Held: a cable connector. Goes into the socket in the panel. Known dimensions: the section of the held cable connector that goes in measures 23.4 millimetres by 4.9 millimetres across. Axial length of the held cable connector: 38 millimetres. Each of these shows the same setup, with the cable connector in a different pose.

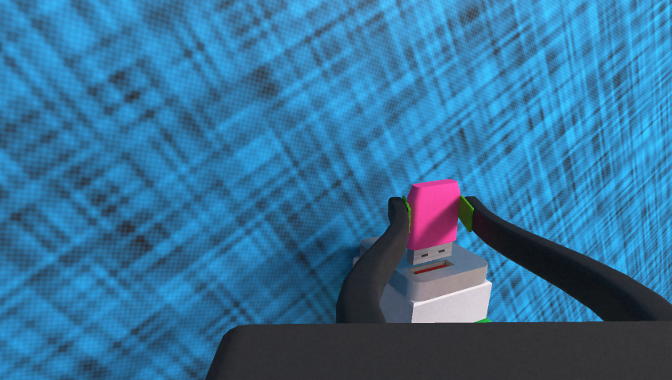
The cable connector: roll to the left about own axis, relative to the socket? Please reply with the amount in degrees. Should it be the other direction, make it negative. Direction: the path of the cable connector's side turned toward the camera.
+0.2

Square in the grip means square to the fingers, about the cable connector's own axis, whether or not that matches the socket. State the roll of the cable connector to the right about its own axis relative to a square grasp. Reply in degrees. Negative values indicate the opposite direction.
+28.5

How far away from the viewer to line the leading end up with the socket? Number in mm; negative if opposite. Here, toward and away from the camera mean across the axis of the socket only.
-1.5

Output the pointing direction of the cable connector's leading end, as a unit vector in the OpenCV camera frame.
[-0.01, 0.96, 0.28]

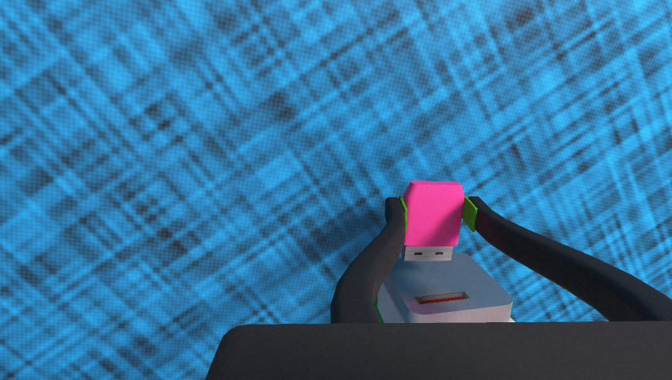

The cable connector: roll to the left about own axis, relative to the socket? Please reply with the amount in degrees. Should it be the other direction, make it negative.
+1.3

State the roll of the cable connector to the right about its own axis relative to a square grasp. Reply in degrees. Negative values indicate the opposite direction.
+8.9

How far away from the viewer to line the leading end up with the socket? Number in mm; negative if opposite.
-14.2

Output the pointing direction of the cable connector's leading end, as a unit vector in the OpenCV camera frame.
[-0.06, 0.96, 0.27]

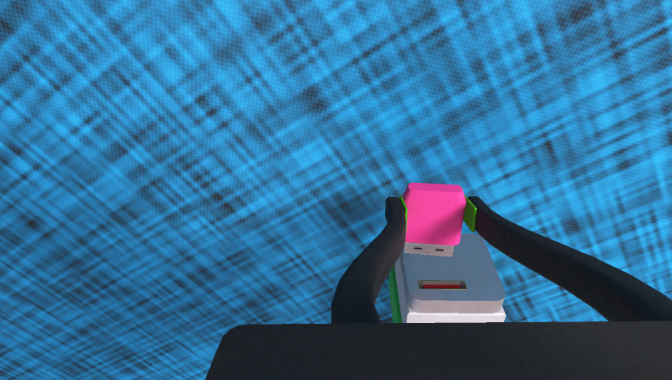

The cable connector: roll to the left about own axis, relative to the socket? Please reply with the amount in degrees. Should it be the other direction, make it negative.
+7.9

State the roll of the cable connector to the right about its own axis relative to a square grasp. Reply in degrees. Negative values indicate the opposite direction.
-9.0

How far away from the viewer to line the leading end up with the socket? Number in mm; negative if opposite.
-0.3

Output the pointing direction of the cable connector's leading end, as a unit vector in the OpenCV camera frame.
[0.03, 0.85, 0.52]

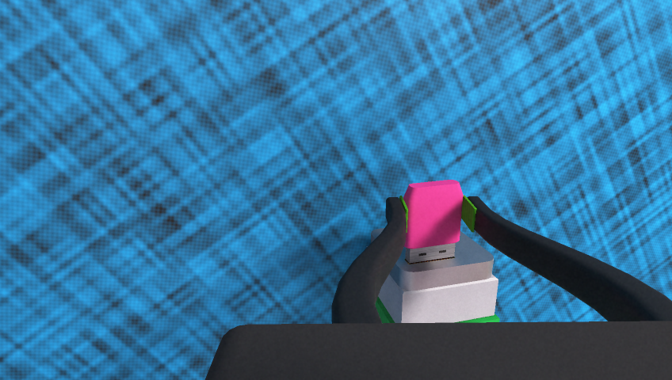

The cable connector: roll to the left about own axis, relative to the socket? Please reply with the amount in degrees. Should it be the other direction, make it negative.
0.0

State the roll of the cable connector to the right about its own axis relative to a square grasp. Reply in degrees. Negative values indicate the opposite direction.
+14.5

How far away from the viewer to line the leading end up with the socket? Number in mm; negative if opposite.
0.0

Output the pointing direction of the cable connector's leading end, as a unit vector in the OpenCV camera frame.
[0.02, 0.95, 0.32]

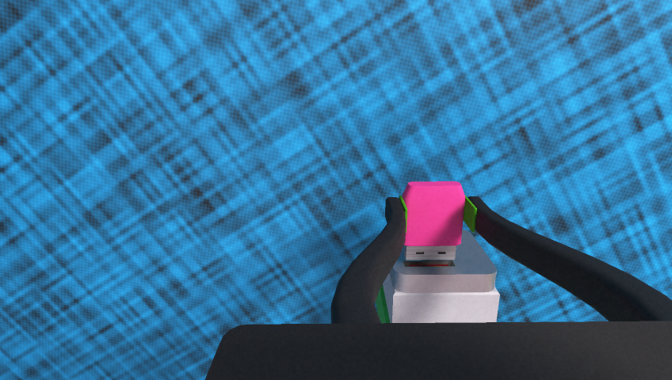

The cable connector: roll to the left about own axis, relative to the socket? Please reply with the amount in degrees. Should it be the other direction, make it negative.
0.0

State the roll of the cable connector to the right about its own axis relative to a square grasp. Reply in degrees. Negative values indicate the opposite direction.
0.0

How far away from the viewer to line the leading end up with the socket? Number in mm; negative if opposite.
0.0

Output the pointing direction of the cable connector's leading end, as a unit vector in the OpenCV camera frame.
[0.01, 0.95, 0.32]

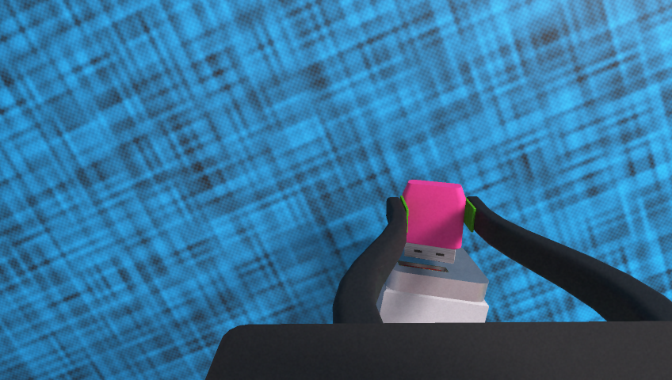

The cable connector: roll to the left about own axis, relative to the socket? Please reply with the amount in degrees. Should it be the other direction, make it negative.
+20.6

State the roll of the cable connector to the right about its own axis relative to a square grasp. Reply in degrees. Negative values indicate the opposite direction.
-20.6

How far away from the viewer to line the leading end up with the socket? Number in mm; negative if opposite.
-0.9

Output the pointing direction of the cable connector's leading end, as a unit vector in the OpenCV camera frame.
[0.01, 0.95, 0.32]

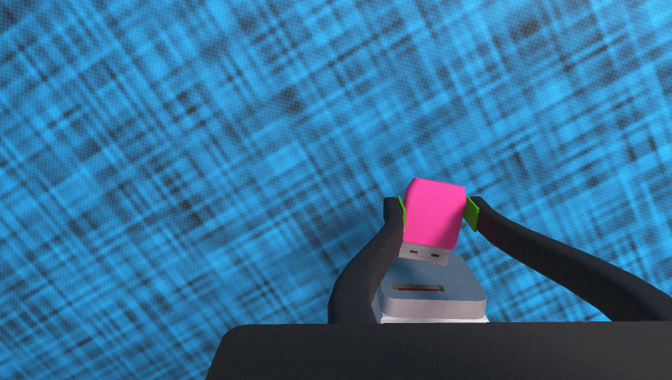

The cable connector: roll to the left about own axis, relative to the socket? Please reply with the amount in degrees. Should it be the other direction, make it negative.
-1.9

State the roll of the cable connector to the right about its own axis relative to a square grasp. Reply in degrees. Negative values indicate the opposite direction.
+2.9

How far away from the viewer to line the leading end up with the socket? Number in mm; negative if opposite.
-2.7

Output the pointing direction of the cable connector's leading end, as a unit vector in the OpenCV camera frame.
[-0.18, 0.97, 0.15]

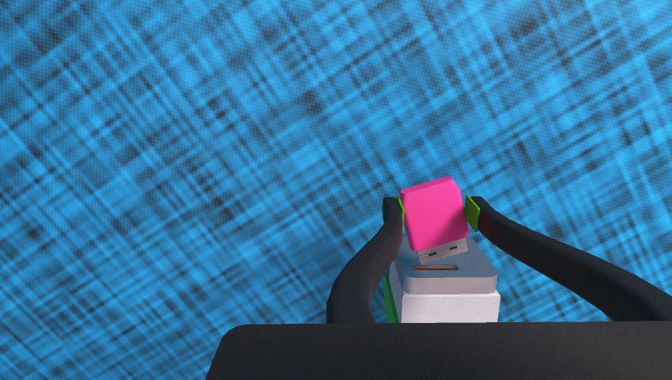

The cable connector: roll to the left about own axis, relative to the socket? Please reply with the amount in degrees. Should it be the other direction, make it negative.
-3.3

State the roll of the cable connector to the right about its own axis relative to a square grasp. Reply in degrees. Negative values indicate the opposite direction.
+3.5

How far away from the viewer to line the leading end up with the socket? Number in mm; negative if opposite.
+14.1

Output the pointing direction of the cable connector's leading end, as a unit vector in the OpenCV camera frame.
[0.29, 0.90, 0.32]
